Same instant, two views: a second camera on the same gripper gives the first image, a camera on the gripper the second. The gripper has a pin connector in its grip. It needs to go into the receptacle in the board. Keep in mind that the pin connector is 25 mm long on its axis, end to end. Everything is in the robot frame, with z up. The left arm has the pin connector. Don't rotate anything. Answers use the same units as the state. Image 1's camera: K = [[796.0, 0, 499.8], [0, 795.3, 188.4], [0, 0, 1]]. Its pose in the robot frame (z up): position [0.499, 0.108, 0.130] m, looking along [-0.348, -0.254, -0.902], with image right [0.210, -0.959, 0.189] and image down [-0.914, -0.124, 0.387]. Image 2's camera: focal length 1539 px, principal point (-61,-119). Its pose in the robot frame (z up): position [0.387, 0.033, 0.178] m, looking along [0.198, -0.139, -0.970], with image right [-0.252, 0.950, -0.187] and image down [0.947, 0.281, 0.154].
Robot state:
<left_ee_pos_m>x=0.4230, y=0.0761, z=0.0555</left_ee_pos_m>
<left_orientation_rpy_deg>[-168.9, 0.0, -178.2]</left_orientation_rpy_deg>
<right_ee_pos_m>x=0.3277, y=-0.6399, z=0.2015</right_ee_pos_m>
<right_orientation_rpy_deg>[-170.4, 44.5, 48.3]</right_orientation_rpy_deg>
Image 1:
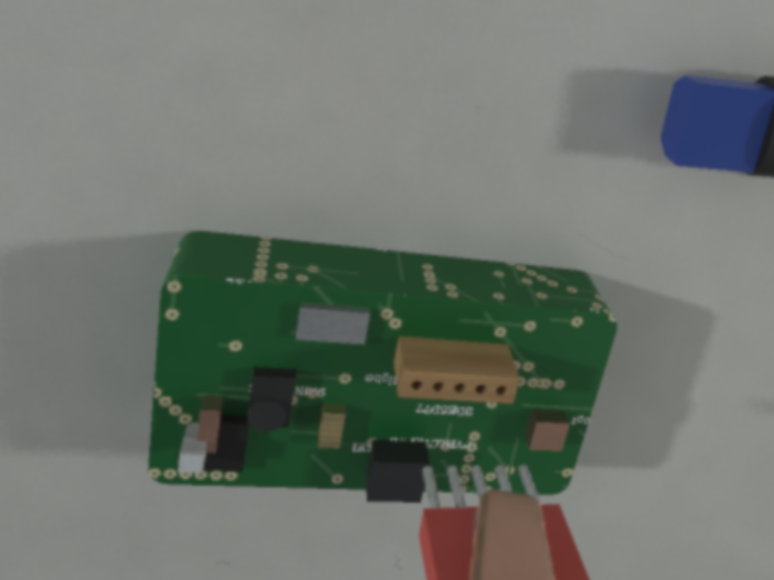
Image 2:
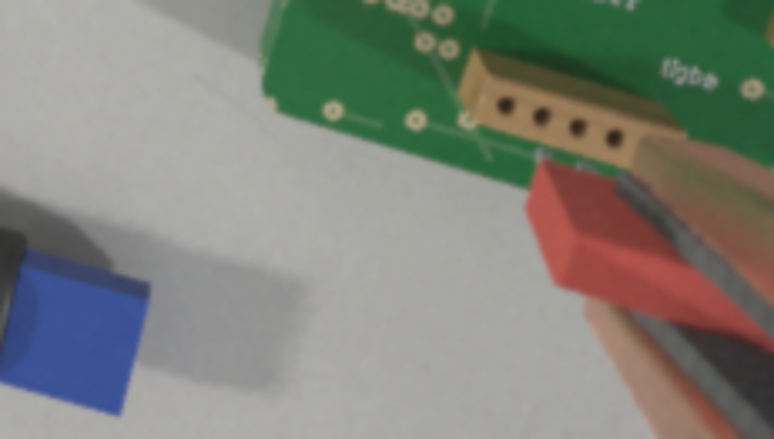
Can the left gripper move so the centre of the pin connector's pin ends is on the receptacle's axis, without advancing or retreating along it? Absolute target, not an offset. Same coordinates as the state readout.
x=0.4241, y=0.0761, z=0.0555
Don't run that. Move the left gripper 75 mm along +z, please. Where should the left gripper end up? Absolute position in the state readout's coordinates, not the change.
x=0.4230, y=0.0761, z=0.1305
